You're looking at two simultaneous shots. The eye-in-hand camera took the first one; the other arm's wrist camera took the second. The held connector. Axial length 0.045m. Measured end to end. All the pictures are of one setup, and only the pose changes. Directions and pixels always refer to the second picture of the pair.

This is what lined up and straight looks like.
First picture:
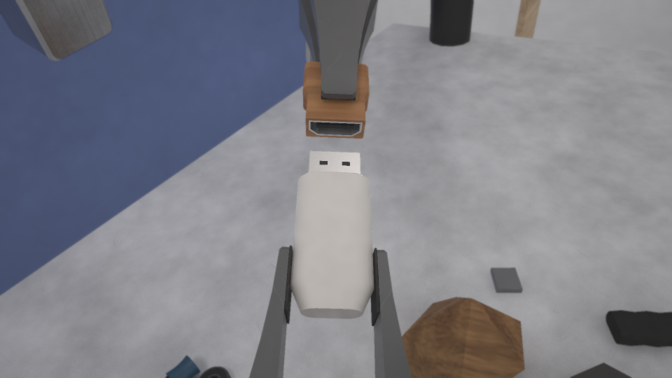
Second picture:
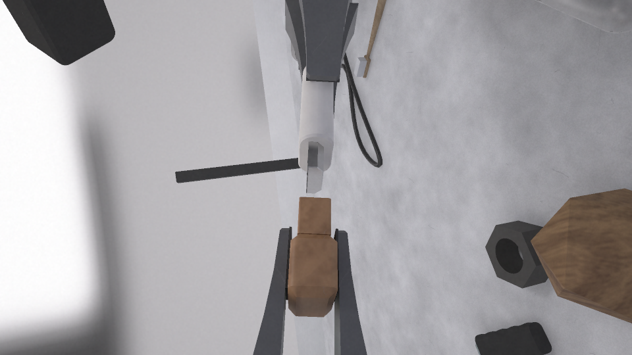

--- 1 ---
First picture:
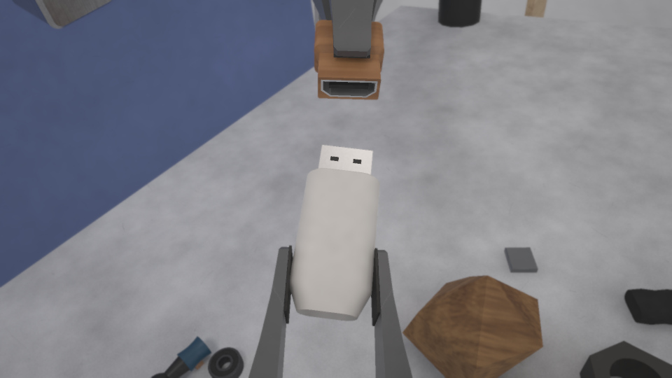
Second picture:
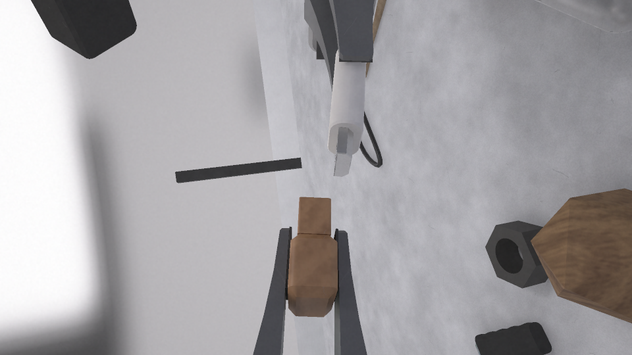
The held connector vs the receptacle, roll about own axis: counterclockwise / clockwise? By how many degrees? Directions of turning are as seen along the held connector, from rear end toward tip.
1 degree clockwise

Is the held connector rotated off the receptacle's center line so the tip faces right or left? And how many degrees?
4 degrees left

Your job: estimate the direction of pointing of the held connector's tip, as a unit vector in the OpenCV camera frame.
[-0.09, 0.88, -0.46]

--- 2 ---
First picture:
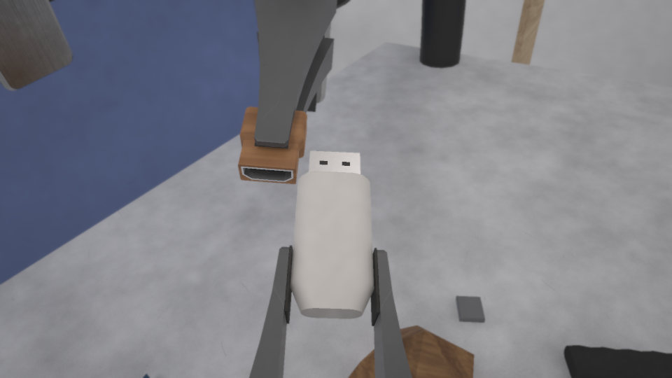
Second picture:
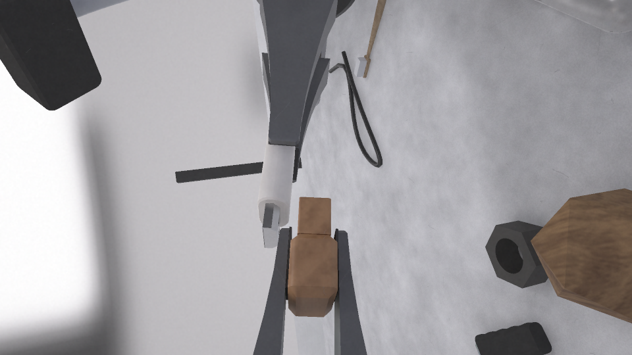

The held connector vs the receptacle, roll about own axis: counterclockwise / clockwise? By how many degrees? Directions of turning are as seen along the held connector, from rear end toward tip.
1 degree counterclockwise

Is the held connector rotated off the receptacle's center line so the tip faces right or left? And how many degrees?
1 degree left

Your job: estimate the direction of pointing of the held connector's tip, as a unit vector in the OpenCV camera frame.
[-0.04, 0.82, -0.58]
